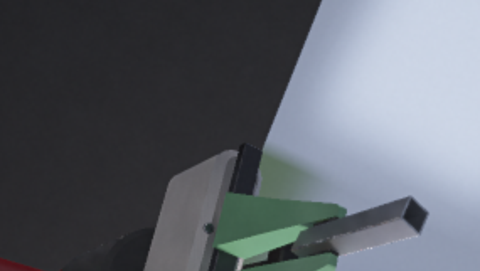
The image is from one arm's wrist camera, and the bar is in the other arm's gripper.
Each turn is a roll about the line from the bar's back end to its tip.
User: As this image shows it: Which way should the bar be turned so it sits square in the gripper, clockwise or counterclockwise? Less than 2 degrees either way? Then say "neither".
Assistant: Counterclockwise
